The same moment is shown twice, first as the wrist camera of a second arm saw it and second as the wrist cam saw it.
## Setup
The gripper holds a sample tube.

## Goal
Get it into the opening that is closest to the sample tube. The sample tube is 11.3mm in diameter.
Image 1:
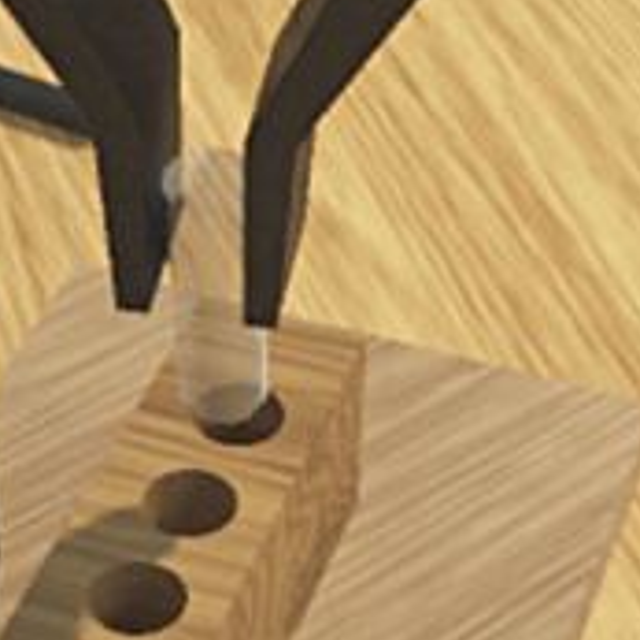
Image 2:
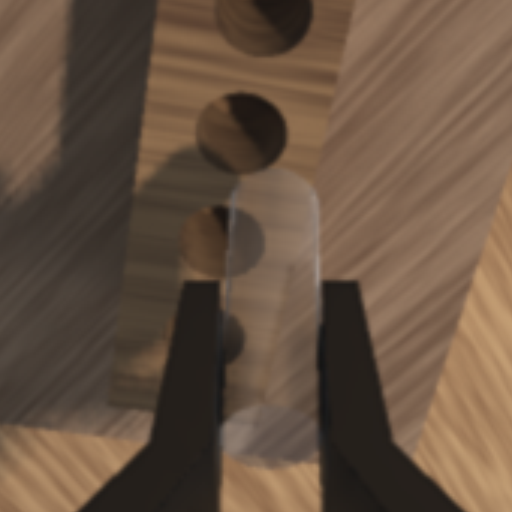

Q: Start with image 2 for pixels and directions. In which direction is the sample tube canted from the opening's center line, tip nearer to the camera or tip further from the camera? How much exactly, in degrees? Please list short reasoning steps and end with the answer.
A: Tip at (274, 199)
30 mm back along its center line: (271, 371)
If it were straight, that would be at (274, 340)
The difference has a component of 32.7 px further from the camera
At about 6.87 px/mm, that's 32.7 / 6.87 = 4.8 mm
Its back end leans asin(4.8 / 30) = 9° that way, so its tip points nearer to the camera
Answer: 9° nearer
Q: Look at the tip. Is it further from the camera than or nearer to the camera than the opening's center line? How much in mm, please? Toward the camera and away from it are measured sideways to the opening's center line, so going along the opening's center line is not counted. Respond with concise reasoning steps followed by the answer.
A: Image 2: tip at (274, 199), opening at (241, 134)
Image 1: tip at (224, 392), opening at (189, 502)
Let g be the gap along the axis, d the offset away from image 2's camera, and s the offset to the right in image 2
s ≈ 4.6 mm
In image 2 it looks 8.2 mm out along the axis: 0.48 g + 0.88 d - 0.02 s = 8.2
In image 1 it looks 14.3 mm out along the axis: 0.71 g - 0.69 d - 0.16 s = 14.3
Solving: g = 19.8 mm, d = -1.4 mm
Answer: 1.4 mm nearer
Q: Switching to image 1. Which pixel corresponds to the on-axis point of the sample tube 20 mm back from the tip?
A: (217, 291)
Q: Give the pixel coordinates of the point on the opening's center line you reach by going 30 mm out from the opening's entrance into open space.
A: (186, 335)
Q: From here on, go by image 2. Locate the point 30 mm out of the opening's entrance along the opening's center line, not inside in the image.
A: (237, 252)
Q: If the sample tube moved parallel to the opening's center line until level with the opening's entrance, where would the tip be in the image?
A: (273, 125)
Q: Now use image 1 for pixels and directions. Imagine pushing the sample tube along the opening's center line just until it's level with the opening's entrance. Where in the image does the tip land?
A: (225, 500)
